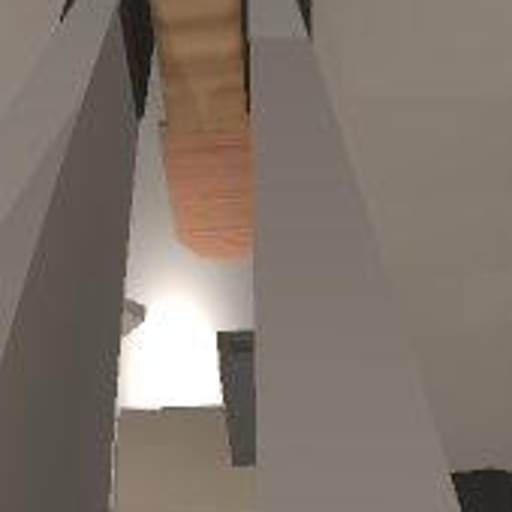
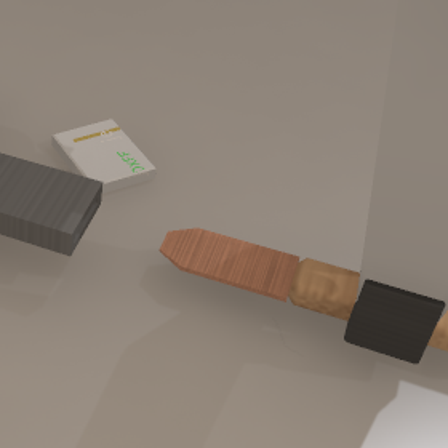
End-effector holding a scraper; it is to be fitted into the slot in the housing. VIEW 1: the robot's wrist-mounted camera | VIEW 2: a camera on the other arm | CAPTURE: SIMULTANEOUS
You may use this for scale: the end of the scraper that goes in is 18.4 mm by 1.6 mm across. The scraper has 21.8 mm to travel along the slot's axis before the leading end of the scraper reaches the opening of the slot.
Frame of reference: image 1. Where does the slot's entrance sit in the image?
(274, 344)

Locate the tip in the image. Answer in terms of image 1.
(223, 256)

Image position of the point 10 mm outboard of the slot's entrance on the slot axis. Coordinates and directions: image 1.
(273, 319)

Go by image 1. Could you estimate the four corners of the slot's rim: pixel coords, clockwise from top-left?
(229, 341), (318, 334), (319, 346), (230, 353)

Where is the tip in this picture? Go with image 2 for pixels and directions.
(163, 241)

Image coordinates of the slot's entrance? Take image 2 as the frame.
(87, 218)

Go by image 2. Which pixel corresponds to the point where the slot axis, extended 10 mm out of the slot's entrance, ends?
(118, 228)

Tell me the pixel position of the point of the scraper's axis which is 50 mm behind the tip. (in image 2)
(332, 290)

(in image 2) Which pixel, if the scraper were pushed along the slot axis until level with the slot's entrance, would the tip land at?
(96, 220)

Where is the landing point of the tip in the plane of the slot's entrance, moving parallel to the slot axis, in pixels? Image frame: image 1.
(229, 314)

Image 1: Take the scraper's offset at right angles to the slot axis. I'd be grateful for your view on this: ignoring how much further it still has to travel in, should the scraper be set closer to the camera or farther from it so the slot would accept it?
closer

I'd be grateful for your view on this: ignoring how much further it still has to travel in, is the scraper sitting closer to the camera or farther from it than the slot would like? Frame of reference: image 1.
farther

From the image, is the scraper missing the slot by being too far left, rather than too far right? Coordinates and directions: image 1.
Yes

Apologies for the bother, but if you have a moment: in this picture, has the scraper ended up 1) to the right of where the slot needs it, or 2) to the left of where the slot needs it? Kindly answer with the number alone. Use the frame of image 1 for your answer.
2

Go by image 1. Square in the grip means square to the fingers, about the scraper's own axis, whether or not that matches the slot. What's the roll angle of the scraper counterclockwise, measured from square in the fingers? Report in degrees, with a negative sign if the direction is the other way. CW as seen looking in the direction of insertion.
2

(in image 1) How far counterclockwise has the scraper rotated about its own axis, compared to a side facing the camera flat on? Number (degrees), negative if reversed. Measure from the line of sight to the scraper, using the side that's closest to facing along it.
-3

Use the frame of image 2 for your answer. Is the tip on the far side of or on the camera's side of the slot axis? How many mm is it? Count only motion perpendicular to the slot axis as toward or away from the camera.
Far side, 13.5 mm
